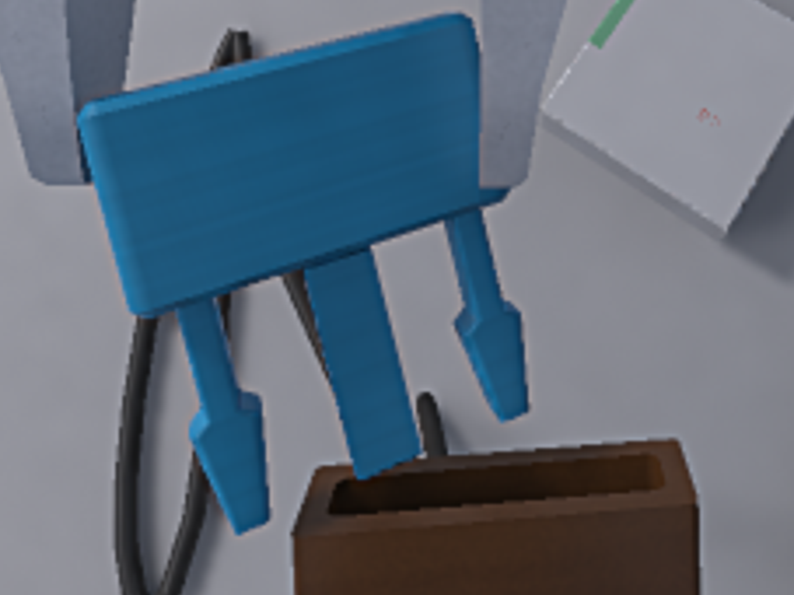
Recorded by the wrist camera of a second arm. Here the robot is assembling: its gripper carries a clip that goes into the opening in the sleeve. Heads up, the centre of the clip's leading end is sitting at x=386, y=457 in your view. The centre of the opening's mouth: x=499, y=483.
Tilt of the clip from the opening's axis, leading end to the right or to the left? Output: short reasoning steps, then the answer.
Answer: Leading end at x=386, y=457
30 mm back along its center line: x=314, y=172
If it were straight, that would be at x=372, y=163
The difference has a component of 58.4 px to the left
At about 10.48 px/mm, that's 58.4 / 10.48 = 5.6 mm
Its rear end leans asin(5.6 / 30) = 11° that way, so its leading end points to the right
Final answer: Right
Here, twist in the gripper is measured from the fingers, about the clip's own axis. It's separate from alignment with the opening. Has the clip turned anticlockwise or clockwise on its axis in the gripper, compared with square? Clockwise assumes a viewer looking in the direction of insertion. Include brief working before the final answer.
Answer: Across its leading end, its midline runs from x=234, y=521 to x=522, y=401
Square in the fingers, that would run from x=240, y=496 to x=529, y=420
So it's rolled about 18° anticlockwise
Final answer: Anticlockwise
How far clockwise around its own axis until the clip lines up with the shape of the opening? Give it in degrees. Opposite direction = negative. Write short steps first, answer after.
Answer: Across its leading end, its midline runs from x=234, y=521 to x=522, y=401
Matched to the opening, that would run from x=240, y=496 to x=529, y=420
So it's rolled about 18° anticlockwise
Final answer: 18
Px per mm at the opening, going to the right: 9.8
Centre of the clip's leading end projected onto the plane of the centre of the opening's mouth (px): x=388, y=496
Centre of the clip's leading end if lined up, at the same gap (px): x=497, y=445
